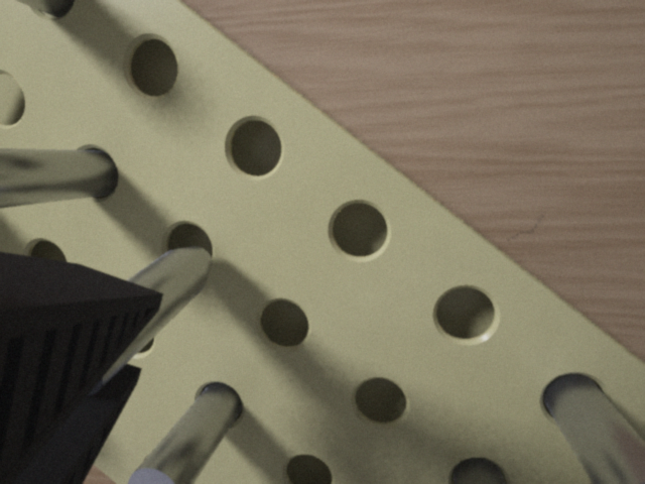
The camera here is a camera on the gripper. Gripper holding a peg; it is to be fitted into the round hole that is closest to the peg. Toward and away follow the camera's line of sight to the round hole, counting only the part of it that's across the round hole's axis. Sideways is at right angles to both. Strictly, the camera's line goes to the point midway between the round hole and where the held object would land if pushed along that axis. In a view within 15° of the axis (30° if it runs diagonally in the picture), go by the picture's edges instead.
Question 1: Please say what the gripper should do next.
Swing the peg's back end 8.6 degrees up in the image and 6.0 degrees towards the camera, pivoting on its tip. Move the peg 4 mm up in the image and 4 mm away from the camera. Then guide it straight in.
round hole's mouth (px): (187, 249)
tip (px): (198, 260)
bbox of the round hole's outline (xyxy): [164, 223, 211, 273]
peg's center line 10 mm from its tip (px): (179, 275)
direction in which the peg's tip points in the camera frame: [0.22, -0.37, 0.90]
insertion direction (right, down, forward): [0.19, -0.20, 0.96]
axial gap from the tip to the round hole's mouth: 4 mm
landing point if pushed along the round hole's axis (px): (205, 256)
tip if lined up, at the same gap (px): (179, 252)
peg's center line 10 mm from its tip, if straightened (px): (179, 269)
